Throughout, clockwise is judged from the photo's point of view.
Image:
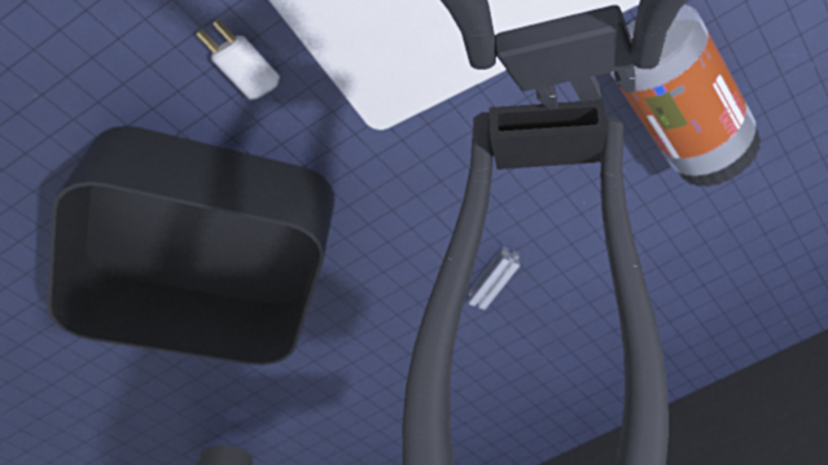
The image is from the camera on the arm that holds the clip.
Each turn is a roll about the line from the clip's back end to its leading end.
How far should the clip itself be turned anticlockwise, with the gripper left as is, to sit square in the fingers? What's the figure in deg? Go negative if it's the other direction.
-6
